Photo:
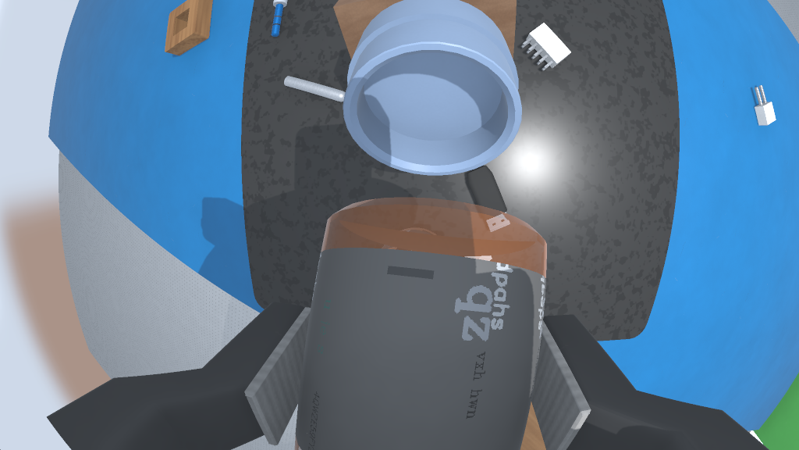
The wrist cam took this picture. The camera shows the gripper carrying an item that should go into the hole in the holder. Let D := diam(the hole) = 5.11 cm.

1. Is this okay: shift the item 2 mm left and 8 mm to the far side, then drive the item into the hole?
Not yet. Tilt the item's back end 4° right and 11° to the near side, pivoting on its leading end. Then make that move, and push it straight in.
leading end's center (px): (436, 235)
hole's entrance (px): (432, 122)
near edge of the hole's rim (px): (431, 56)
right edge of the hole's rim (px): (507, 126)
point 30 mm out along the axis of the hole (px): (430, 198)
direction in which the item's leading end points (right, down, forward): [0.14, -0.95, 0.27]
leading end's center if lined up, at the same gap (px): (427, 248)
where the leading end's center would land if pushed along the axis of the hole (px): (438, 105)
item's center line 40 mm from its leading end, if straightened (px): (425, 423)
